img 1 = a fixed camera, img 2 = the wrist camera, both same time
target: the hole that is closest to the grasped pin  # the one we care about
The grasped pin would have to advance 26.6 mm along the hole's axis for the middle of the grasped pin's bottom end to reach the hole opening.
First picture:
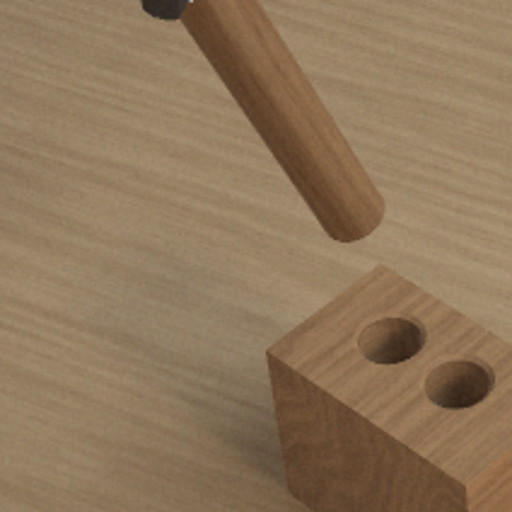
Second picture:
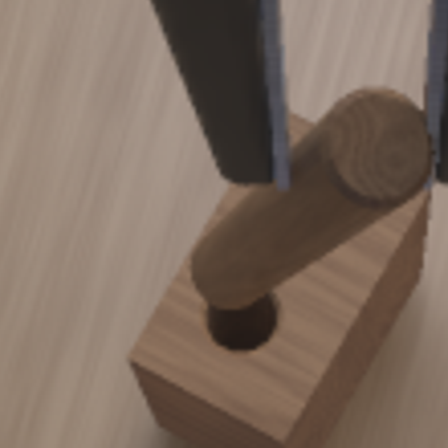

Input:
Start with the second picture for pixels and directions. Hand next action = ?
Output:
Swing the grasped pin's top 12° to the left and 16° away from the viewer, pivoting on its bottom. Shift the grasped pin 3.4 mm away from the viewer. Then push it straight in.
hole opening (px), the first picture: [389, 337]
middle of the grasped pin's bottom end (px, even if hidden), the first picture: [356, 217]
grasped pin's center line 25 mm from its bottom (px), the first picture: [294, 124]
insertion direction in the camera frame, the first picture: [-0.03, 0.78, 0.63]
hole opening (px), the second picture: [241, 316]
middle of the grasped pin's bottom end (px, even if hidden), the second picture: [228, 270]
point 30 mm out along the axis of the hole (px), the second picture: [224, 235]
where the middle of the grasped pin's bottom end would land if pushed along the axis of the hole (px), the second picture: [242, 338]
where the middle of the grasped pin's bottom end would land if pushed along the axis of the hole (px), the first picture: [369, 335]
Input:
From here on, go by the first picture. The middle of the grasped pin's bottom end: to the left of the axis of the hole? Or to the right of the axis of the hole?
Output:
left
